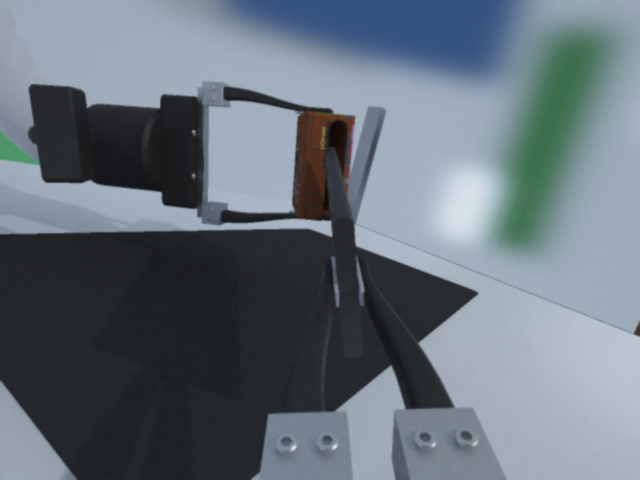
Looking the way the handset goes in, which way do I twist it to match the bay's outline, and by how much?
Clockwise, 10.7°
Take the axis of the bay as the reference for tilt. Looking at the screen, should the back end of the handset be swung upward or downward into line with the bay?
upward
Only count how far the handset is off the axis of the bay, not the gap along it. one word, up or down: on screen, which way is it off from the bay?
down
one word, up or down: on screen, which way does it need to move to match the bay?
up
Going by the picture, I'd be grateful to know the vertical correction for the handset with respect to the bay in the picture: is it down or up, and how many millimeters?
Up, 15 mm
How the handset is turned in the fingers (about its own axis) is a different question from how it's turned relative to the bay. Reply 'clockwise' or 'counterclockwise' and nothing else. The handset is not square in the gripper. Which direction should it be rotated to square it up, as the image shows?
clockwise
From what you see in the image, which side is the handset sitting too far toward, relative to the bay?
The left
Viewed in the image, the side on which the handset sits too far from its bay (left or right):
Left
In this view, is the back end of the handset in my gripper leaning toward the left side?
Yes
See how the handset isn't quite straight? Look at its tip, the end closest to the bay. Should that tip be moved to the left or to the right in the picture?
Left
